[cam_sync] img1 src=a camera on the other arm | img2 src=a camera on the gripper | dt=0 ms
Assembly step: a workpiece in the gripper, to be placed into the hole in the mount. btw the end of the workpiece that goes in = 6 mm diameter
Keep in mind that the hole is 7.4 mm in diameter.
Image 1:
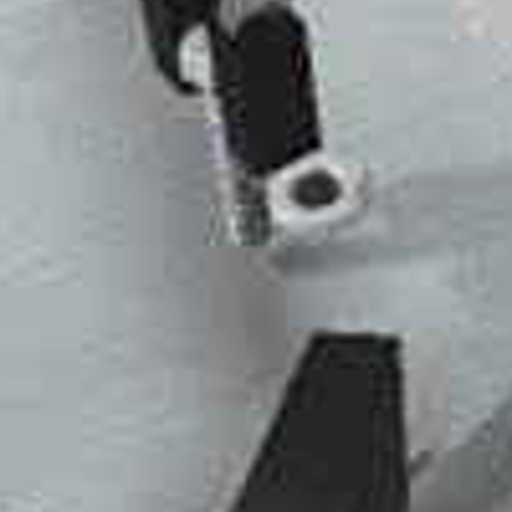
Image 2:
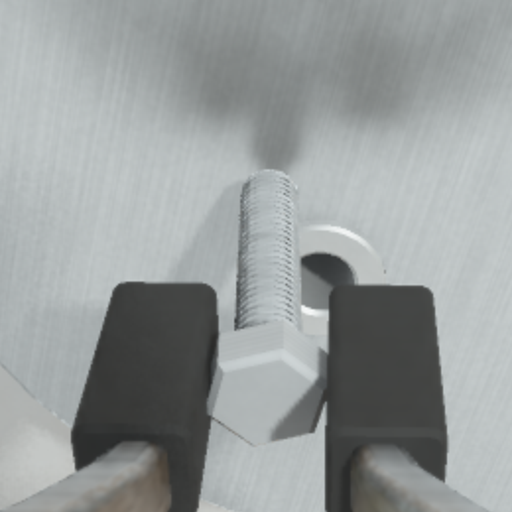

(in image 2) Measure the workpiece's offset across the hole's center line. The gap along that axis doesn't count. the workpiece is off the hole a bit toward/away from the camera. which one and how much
toward, 12.5 mm
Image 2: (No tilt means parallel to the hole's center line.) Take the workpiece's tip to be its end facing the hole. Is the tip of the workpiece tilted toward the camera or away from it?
toward
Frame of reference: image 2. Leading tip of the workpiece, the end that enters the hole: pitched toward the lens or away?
Toward the lens
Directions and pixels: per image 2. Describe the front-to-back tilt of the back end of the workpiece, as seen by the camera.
Leaning away from the camera
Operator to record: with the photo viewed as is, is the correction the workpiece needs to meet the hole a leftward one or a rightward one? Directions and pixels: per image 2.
Rightward
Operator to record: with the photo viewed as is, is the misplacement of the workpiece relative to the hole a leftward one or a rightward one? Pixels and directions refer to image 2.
Leftward
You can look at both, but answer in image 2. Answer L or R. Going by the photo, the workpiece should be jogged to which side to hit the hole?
R
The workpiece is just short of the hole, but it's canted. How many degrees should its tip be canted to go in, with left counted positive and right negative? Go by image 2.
-3°
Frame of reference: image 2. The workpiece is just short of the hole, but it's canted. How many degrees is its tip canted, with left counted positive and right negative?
+3°
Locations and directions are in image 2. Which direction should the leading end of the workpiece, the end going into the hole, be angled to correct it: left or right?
right
